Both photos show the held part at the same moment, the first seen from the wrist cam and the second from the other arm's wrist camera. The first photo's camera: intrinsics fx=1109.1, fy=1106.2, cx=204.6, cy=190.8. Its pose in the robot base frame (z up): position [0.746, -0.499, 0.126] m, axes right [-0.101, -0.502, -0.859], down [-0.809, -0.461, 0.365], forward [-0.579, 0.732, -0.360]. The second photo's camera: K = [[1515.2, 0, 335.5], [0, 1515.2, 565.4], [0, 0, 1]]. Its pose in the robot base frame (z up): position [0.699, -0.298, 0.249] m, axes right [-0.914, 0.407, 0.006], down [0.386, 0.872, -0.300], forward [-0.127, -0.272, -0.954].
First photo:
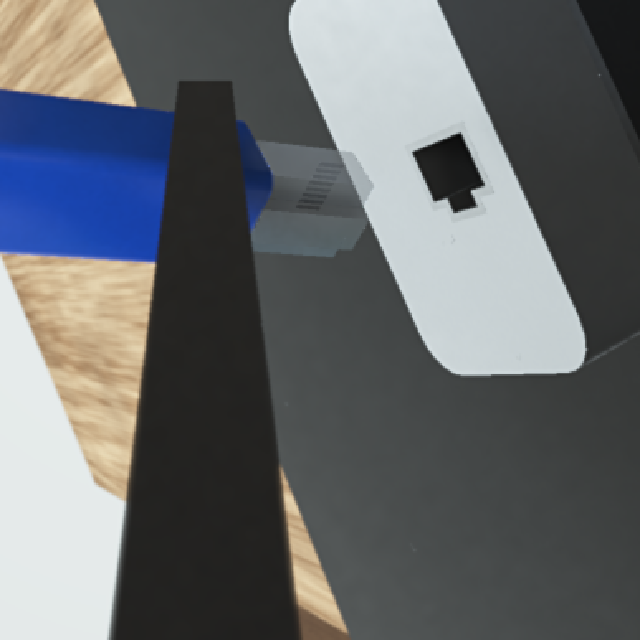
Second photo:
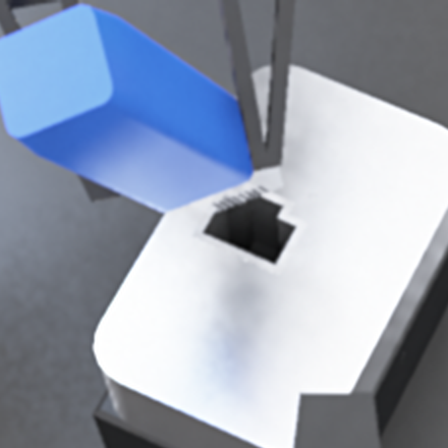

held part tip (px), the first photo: [344, 205]
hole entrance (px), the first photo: [447, 168]
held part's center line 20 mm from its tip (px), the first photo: [200, 191]
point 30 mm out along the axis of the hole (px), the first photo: [250, 258]
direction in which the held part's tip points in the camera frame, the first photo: [0.89, 0.09, 0.45]
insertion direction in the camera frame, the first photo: [0.86, -0.36, 0.36]
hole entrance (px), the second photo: [249, 229]
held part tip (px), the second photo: [240, 178]
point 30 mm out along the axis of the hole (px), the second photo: [238, 112]
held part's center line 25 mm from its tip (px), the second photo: [164, 136]
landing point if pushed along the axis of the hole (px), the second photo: [246, 235]
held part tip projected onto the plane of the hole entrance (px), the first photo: [443, 160]
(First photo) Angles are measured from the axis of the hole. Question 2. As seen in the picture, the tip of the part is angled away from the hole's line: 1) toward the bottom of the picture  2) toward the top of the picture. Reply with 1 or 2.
1
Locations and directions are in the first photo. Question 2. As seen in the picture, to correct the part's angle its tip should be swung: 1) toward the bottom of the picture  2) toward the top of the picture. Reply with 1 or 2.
2
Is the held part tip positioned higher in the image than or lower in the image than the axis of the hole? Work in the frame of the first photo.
higher
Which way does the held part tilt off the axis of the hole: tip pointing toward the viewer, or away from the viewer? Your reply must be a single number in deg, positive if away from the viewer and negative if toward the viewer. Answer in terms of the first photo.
11
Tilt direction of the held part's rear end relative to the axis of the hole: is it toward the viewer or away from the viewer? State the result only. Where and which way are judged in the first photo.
toward
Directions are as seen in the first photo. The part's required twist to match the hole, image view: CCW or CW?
CW
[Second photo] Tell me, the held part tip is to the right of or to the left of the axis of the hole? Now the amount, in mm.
0.6 mm left
